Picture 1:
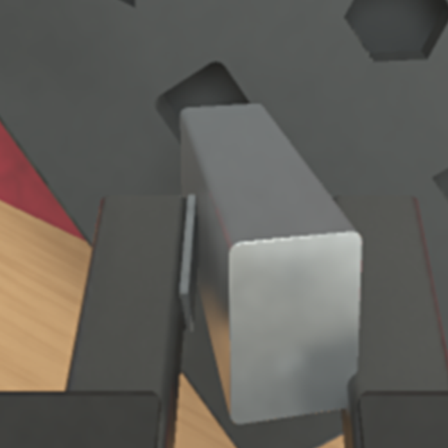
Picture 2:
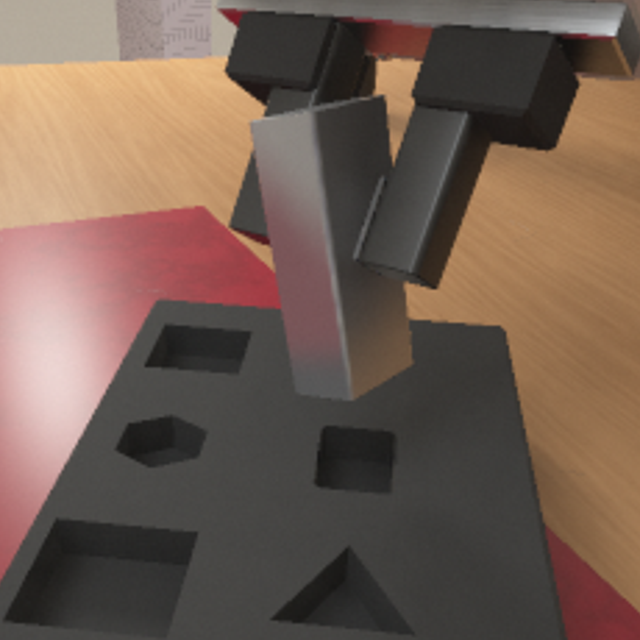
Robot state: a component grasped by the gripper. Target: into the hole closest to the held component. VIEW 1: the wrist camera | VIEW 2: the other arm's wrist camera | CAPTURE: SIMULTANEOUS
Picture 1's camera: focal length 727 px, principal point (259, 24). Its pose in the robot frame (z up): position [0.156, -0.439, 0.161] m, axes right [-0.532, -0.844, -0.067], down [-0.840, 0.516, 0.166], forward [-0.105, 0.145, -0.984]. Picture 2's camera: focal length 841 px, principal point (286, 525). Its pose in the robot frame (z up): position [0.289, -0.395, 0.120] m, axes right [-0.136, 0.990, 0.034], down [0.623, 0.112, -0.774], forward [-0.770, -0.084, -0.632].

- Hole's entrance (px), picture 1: (217, 127)
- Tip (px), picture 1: (223, 165)
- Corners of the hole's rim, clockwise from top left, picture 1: (150, 101), (219, 57), (285, 154), (216, 196)
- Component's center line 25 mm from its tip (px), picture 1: (248, 221)
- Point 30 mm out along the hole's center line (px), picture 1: (197, 179)
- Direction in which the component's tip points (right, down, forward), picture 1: [-0.21, -0.18, 0.96]
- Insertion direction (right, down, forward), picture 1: [0.07, -0.17, 0.98]
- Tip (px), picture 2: (355, 378)
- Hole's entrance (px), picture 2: (356, 458)
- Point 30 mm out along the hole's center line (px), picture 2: (368, 340)
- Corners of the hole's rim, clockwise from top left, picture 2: (321, 425), (396, 431), (395, 495), (312, 487)
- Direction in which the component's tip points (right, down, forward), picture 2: [0.17, 0.87, 0.47]
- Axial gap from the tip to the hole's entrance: 19.2 mm
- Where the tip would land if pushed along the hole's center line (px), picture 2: (348, 450)
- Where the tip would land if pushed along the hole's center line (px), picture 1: (233, 133)
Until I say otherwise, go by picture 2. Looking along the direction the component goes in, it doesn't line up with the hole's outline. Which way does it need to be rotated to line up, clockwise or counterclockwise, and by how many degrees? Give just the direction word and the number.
counterclockwise 34
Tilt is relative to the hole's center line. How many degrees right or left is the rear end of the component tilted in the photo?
13° left.
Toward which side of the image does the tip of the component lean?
Right
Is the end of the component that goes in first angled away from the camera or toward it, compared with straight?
toward
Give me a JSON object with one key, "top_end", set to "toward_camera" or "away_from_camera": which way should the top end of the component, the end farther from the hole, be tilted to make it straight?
{"top_end": "toward_camera"}
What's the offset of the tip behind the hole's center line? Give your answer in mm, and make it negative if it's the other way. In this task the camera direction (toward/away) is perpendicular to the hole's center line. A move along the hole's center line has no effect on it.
2.9
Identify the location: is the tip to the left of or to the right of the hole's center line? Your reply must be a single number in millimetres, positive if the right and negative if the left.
-2.1
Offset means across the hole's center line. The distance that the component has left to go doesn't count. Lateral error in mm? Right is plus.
-2.1 mm
